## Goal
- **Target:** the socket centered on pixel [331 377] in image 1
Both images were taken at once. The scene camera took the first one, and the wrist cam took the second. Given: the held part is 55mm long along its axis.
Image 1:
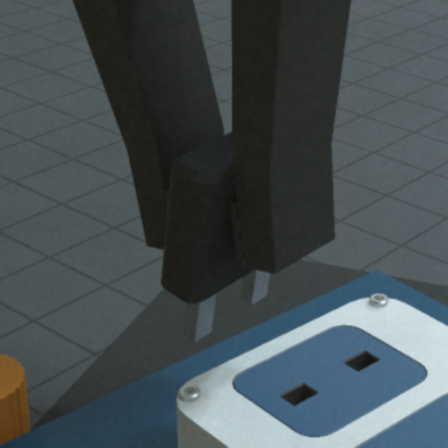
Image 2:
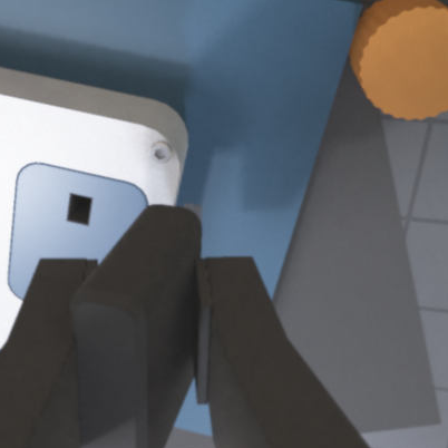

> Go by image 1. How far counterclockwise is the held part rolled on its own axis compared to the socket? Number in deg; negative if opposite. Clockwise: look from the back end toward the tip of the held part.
+10
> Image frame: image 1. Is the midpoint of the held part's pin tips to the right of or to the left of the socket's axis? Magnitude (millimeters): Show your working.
Tip at (226, 316), socket at (331, 377)
Gap along the axis ≈ 8.2 mm
Pushed straight in, it lands at (226, 342)
Its miss has a component of 104.6 px left
Scale that way ≈ 3.82 px/mm
Offset = 104.6 / 3.82 = 27.4 mm
Final answer: 27.4 mm left
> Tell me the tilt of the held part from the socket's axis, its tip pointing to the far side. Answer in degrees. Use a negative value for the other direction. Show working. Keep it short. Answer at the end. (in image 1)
Tip at (226, 316)
20 mm back along its center line: (234, 255)
If it were straight, that would be at (224, 249)
The difference has a component of 4.8 px to the near side
At about 1.88 px/mm, that's 4.8 / 1.88 = 2.6 mm
Its back end leans asin(2.6 / 20) = 7° that way, so its tip points to the far side
Final answer: +7
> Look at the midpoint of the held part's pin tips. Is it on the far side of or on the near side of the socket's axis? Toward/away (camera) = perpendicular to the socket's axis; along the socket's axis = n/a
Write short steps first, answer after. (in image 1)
Image 1: tip at (226, 316), socket at (331, 377)
Image 2: tip at (192, 256), socket at (74, 245)
Let g be the gap along the axis, d the offset away from image 1's camera, and s the offset to the right in image 1
s ≈ -27.4 mm
In image 1 it looks 15.6 mm out along the axis: 0.82 g + 0.57 d + 0.03 s = 15.6
In image 2 it looks 26.7 mm across the axis (right is positive): 0.91 d - 0.41 s = 26.7
Solving: g = 8.2 mm, d = 17.0 mm
Final answer: far side
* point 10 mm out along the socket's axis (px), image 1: (331, 344)
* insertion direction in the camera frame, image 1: [-0.04, 0.92, 0.39]
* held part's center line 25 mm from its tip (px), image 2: (161, 311)
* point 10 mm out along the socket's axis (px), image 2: (64, 265)
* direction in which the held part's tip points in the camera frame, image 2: [0.33, -0.38, 0.86]
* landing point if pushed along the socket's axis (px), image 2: (195, 240)
